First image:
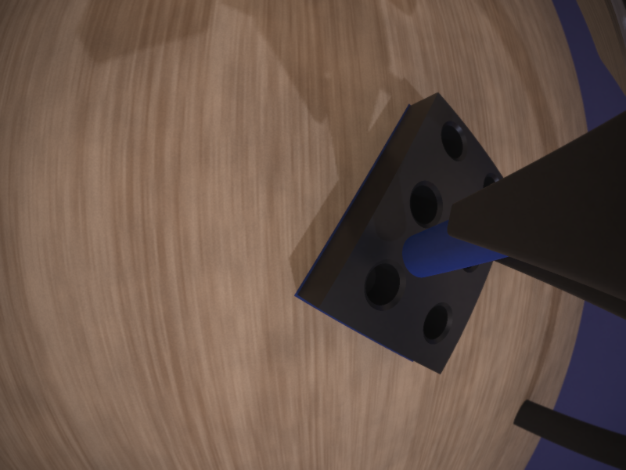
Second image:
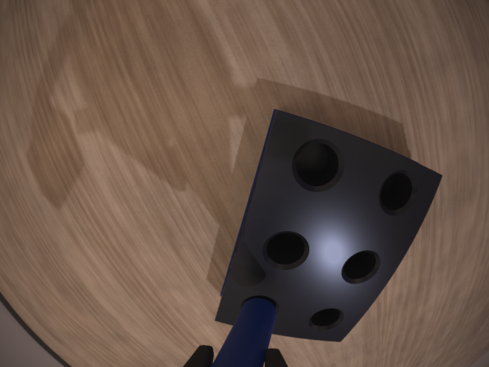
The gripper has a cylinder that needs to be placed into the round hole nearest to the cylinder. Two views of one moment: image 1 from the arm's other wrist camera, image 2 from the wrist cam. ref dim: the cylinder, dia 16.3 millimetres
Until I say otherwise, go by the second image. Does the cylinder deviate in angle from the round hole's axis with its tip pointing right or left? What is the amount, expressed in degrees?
Right, 8°

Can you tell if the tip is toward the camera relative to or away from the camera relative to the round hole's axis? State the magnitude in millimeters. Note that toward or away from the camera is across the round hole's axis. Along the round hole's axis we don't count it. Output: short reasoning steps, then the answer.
The second image: tip at (259, 312), round hole at (259, 308)
The first image: tip at (419, 255), round hole at (386, 285)
Let g be the gap along the axis, d the offset away from the second image's camera, and s the offset to the right in the second image
s ≈ -0.2 mm
In the second image it looks 1.8 mm out along the axis: 0.75 g + 0.66 d = 1.8
In the first image it looks -13.9 mm across the axis (down is positive): 1.0 d + 0.03 s = -13.9
Solving: g = 14.6 mm, d = -13.9 mm
Final answer: Toward, 13.9 mm

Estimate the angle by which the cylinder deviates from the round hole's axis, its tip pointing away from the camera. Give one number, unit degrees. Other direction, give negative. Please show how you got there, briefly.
If it were straight, the cylinder would be seen about 50° from end-on
It's seen about 36° from end-on
Its back end leans 50 - 36 = 14° toward the camera, so its tip points away from the camera
Final answer: 14
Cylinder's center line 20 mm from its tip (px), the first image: (457, 243)
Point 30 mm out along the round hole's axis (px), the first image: (438, 299)
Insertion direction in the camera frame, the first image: [-0.38, -0.02, 0.93]
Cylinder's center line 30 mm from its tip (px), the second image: (242, 355)
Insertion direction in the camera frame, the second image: [0.11, -0.29, 0.95]
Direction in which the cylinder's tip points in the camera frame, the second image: [0.25, -0.04, 0.97]
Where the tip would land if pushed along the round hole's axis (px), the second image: (260, 291)
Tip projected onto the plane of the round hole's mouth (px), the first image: (395, 253)
